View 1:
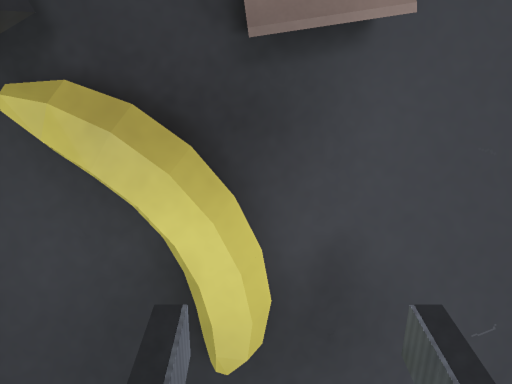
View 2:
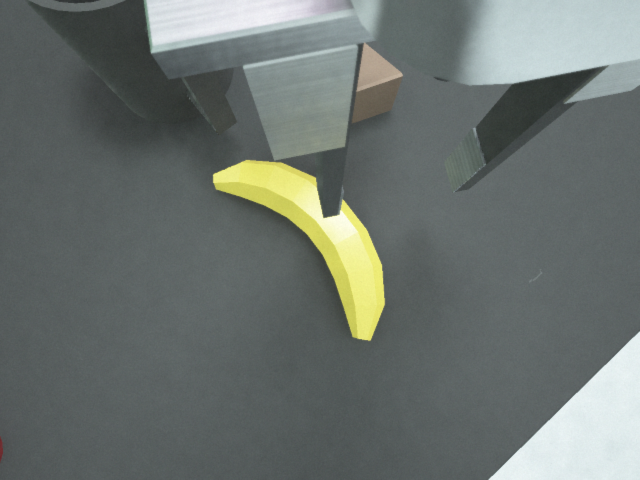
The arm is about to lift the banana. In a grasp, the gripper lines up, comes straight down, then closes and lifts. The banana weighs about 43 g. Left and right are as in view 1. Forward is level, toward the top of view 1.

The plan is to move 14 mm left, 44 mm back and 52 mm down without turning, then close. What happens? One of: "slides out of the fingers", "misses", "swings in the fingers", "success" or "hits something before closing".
success

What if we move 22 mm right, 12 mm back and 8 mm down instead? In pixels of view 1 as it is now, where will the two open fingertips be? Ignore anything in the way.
[289, 350] and [479, 350]
